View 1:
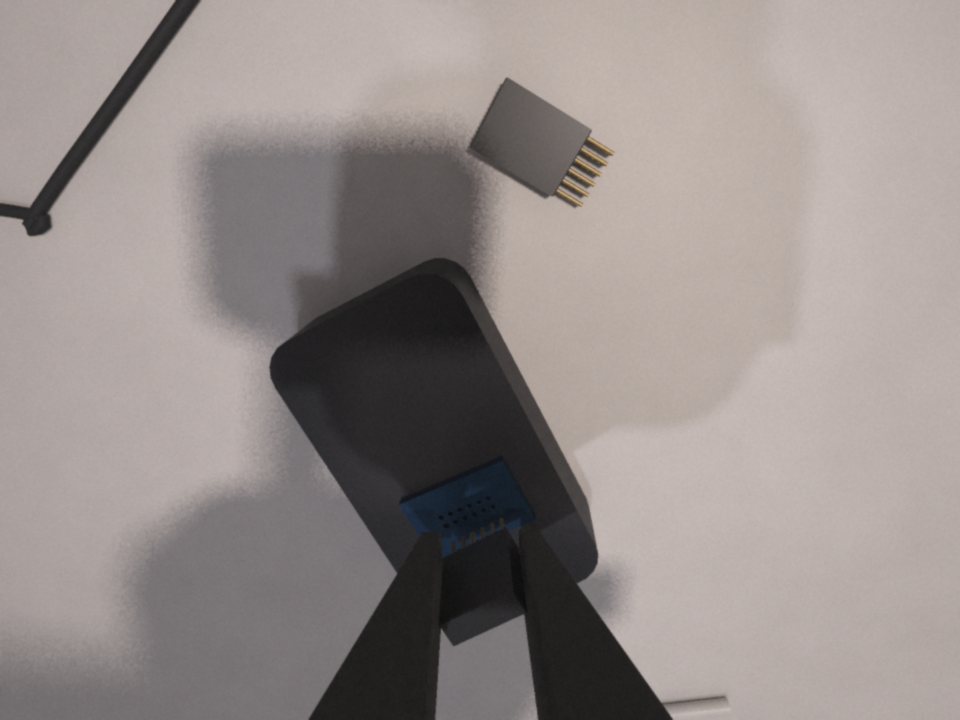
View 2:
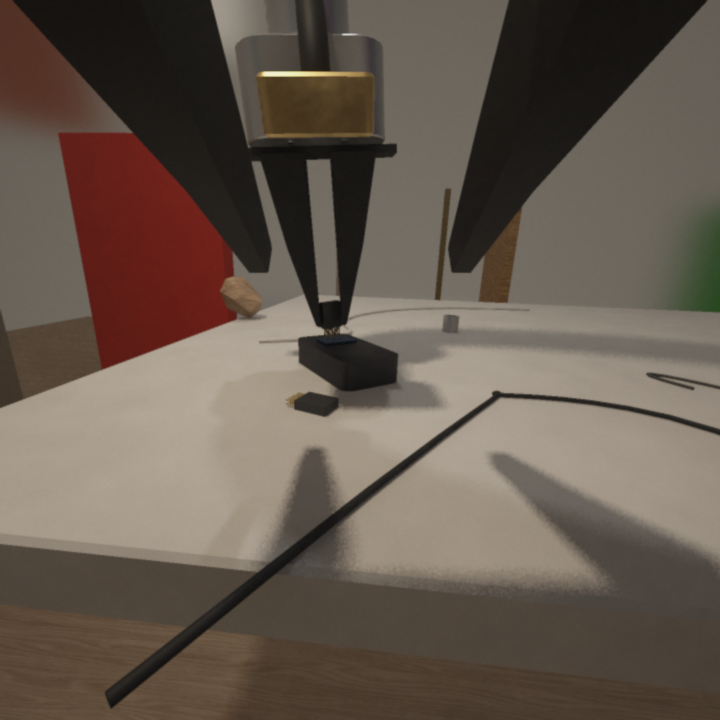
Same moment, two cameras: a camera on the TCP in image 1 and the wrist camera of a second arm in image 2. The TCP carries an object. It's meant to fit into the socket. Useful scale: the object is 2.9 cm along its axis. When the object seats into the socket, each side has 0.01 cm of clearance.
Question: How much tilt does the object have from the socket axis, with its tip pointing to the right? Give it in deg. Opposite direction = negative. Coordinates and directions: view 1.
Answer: -5
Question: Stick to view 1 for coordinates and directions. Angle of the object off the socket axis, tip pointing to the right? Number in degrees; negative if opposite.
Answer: -5
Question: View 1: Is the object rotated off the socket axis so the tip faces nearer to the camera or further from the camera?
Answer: further
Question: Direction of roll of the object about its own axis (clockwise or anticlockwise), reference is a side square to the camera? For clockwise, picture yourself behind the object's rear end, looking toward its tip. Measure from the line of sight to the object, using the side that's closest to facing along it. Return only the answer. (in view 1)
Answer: anticlockwise
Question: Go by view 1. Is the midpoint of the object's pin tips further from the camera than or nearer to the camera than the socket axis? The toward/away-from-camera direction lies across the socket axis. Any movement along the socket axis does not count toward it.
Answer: further
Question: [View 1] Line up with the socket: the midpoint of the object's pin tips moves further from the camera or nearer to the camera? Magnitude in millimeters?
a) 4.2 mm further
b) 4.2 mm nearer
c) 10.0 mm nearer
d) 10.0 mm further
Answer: b
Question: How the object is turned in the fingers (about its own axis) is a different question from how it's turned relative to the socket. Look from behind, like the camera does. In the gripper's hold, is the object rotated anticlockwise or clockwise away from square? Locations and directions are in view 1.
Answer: It's rotated anticlockwise by 27 degrees.
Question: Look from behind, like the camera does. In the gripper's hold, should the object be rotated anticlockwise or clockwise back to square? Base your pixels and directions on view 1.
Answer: It should be rotated clockwise by 27 degrees.
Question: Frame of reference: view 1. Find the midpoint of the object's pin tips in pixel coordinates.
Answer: (480, 535)
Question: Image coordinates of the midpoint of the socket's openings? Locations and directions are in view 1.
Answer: (466, 512)
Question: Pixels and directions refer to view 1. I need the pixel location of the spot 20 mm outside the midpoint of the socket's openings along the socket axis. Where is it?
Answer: (458, 567)
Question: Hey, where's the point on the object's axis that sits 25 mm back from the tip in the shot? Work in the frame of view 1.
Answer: (482, 606)
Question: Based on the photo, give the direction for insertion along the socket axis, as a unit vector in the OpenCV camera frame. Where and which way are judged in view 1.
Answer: [0.07, -0.33, 0.94]
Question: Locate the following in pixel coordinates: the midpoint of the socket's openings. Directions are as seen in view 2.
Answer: (336, 339)
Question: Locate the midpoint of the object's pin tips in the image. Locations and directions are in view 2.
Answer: (332, 335)
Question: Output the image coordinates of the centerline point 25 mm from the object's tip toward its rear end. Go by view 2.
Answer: (330, 305)
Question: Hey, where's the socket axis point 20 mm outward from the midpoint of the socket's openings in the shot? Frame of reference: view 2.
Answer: (336, 315)
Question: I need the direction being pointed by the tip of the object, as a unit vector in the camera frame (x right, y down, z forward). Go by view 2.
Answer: [0.05, 0.94, 0.34]
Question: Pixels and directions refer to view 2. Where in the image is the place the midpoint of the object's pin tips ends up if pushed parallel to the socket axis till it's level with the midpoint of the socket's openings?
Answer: (332, 338)
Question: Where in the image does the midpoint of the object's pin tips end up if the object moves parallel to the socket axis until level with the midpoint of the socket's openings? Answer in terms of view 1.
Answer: (480, 529)
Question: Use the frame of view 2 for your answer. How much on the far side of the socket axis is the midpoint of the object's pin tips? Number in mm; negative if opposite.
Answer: 4.6
